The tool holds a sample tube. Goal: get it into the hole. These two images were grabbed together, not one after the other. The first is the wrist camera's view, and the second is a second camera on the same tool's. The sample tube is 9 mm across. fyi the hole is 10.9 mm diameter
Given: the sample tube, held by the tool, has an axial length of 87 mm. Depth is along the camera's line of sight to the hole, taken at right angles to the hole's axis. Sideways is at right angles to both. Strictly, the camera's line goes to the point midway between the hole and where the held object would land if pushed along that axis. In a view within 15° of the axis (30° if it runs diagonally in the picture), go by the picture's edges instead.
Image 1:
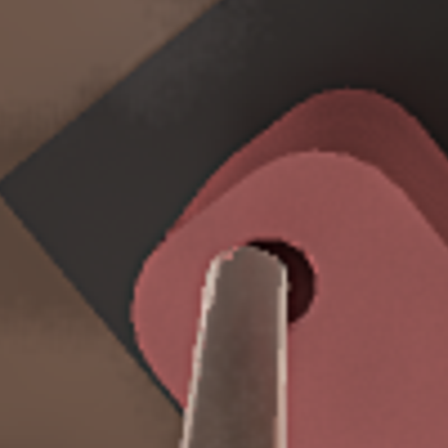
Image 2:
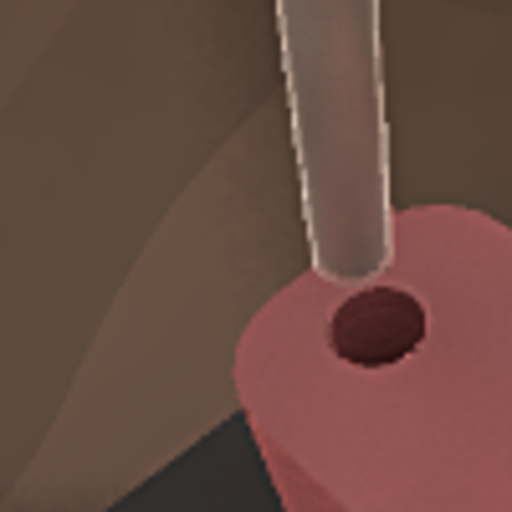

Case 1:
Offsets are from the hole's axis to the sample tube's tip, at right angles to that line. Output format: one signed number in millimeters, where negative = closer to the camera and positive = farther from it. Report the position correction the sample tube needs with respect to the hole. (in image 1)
2.3
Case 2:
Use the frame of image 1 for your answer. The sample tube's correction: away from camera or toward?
Away from the camera.
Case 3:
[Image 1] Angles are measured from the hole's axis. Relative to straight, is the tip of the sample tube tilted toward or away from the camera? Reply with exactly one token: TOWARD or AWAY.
TOWARD
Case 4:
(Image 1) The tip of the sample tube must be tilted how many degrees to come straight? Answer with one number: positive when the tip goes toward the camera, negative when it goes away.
-4.0°
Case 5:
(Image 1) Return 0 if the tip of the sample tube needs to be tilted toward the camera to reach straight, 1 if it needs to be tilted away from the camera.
1
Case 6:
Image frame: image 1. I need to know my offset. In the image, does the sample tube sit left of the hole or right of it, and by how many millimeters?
Left of it, 2.5 mm
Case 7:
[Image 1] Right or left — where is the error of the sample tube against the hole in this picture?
Left
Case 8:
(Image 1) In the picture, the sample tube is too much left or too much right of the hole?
Too much left
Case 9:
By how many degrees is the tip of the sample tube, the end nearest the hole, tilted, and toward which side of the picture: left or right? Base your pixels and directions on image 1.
9.1° to the left
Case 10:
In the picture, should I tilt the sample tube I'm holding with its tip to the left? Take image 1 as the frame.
No
